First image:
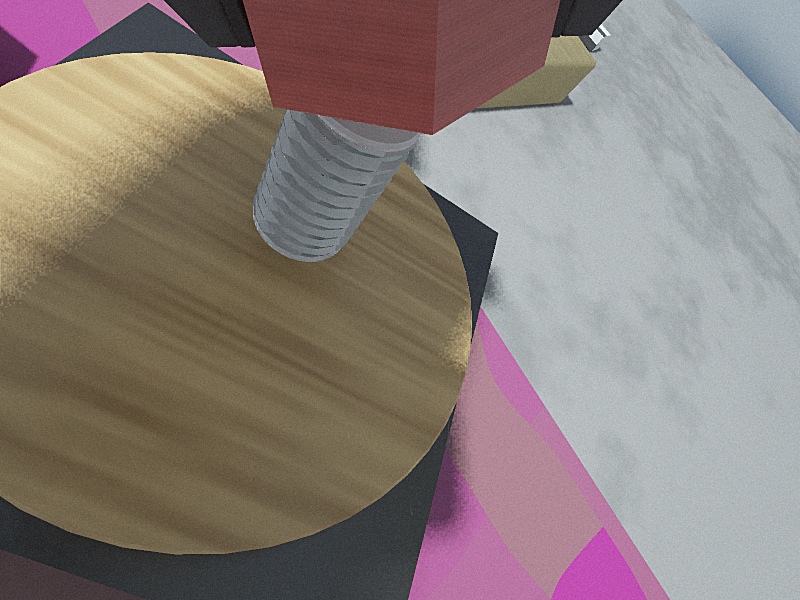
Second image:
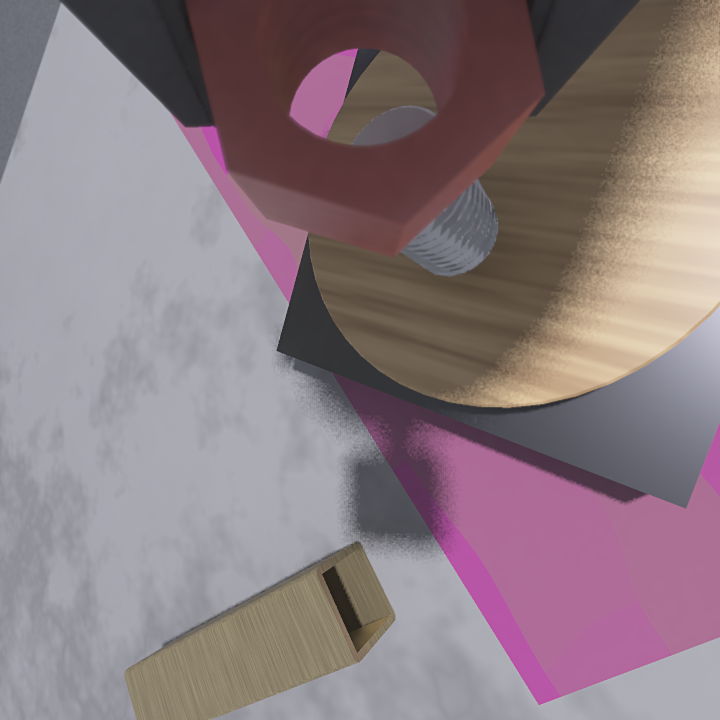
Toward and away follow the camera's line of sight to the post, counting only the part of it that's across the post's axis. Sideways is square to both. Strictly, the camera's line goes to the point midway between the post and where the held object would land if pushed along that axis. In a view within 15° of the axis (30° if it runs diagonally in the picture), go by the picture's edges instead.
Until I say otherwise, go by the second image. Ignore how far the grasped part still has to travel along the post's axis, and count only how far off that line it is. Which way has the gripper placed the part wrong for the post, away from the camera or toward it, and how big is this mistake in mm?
Away from the camera, 1.5 mm.
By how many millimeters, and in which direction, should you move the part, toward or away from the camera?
1.5 mm toward the camera
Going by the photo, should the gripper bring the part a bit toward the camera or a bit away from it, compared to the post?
A bit toward the camera, 1.5 mm.
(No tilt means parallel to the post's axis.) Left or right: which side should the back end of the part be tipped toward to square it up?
Left
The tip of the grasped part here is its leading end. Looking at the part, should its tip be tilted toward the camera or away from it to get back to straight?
toward
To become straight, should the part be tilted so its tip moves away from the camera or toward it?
It should be tilted so its tip moves toward the camera.
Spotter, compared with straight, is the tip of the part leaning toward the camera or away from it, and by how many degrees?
Away from the camera, 23°
